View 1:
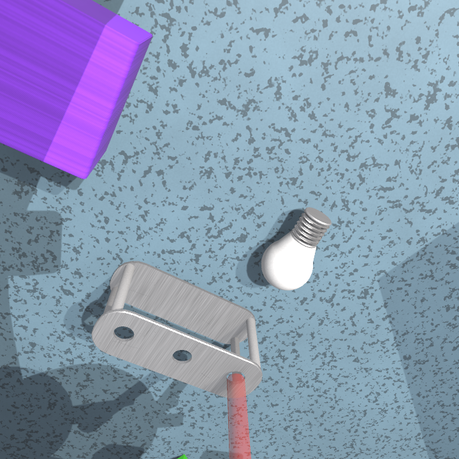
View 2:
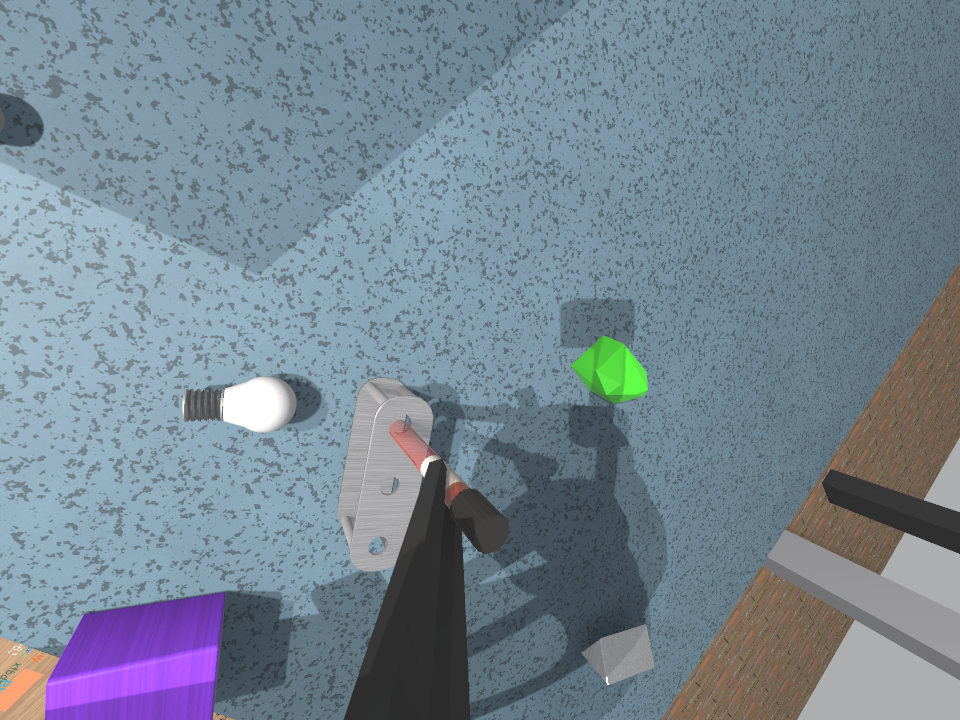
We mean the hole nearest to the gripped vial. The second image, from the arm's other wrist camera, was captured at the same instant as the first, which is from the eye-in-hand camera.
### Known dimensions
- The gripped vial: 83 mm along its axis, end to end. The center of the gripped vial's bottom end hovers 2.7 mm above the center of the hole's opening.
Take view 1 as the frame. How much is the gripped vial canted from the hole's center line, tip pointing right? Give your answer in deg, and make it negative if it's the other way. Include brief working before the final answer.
Tip at [235, 378]
30 mm back along its center line: [239, 438]
If it were straight, that would be at [239, 438]
The difference has a component of 0.0 px right
At about 2.43 px/mm, that's 0.0 / 2.43 = 0.0 mm
Its tail end leans asin(0.0 / 30) = 0° that way
Answer: 0

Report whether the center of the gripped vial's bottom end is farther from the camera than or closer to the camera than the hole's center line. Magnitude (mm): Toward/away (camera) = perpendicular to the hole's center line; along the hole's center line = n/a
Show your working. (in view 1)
View 1: tip at [235, 378], hole at [235, 377]
View 2: tip at [398, 428], hole at [401, 423]
Let g be the gap along the axis, d the offset away from view 1's camera, and s the offset to the right in view 1
s ≈ 0.0 mm
In view 1 it looks 0.5 mm out along the axis: 0.77 g + 0.64 d = 0.5
In view 2 it looks -2.4 mm across the axis (right is positive): 0.96 d + 0.28 s = -2.4
Solving: g = 2.7 mm, d = -2.5 mm
Answer: 2.5 mm closer

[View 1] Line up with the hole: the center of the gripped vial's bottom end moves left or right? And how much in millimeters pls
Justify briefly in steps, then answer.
Tip at [235, 378], hole at [235, 377]
Gap along the axis ≈ 2.7 mm
Pushed straight in, it lands at [235, 374]
Its miss has a component of 0.1 px left
Scale that way ≈ 2.07 px/mm
Offset = 0.1 / 2.07 = 0.0 mm
Answer: 0.0 mm
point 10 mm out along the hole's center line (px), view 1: [236, 395]
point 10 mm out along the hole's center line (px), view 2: [408, 431]
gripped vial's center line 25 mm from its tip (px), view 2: [417, 449]
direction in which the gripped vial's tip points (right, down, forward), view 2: [-0.44, -0.17, 0.88]
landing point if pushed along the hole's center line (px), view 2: [396, 426]
